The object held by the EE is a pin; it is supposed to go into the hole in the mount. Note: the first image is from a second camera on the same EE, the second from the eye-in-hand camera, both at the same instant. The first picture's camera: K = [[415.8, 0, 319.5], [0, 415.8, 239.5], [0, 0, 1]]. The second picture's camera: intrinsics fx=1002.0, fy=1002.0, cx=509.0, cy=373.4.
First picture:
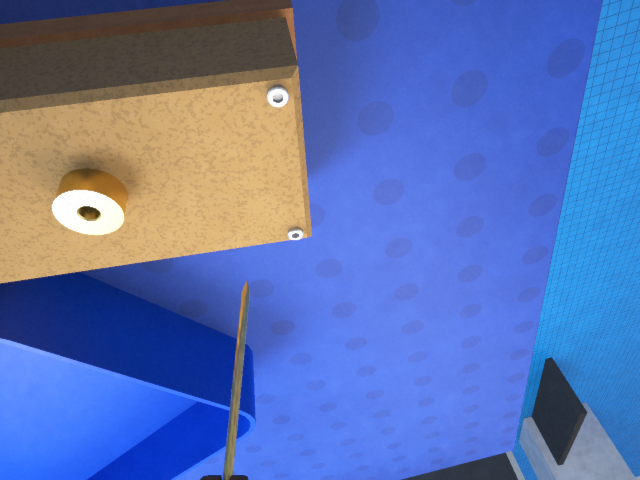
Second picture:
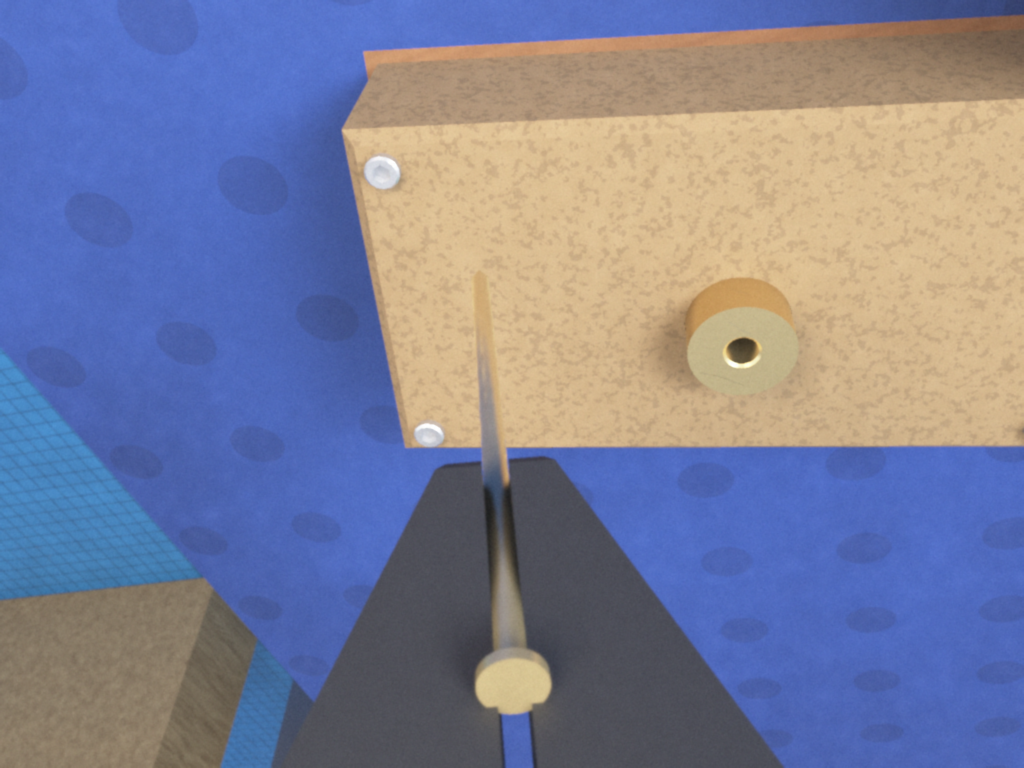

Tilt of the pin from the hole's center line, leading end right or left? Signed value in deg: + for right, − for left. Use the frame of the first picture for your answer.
6

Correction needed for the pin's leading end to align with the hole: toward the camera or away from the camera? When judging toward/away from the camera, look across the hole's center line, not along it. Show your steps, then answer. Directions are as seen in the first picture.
The first picture: leading end at (247, 280), hole at (89, 213)
The second picture: leading end at (479, 271), hole at (742, 352)
Let g be the gap along the axis, d the offset away from the first picture's camera, and s the offset to the right in the first picture
s ≈ 40.6 mm
In the first picture it looks 8.4 mm out along the axis: 0.74 g + 0.65 d - 0.15 s = 8.4
In the second picture it looks -15.2 mm out along the axis: 0.6 g - 0.7 d - 0.4 s = -15.2
Solving: g = 11.9 mm, d = 8.7 mm
Final answer: toward

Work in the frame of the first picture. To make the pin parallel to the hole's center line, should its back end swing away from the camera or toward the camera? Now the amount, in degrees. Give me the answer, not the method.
toward, 12°

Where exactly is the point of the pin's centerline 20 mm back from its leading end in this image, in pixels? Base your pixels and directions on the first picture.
(240, 352)

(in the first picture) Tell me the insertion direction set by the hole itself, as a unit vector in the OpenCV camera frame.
[-0.16, -0.76, 0.63]

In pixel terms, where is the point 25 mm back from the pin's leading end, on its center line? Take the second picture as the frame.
(486, 360)

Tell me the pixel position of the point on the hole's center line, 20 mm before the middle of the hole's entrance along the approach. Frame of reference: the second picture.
(756, 442)

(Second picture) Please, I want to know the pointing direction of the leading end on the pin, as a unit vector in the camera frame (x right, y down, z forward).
[-0.06, -0.47, 0.88]

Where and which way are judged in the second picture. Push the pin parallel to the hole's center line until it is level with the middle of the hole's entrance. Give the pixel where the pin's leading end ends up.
(489, 225)

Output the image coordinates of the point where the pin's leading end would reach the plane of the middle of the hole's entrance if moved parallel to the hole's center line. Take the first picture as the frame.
(245, 247)
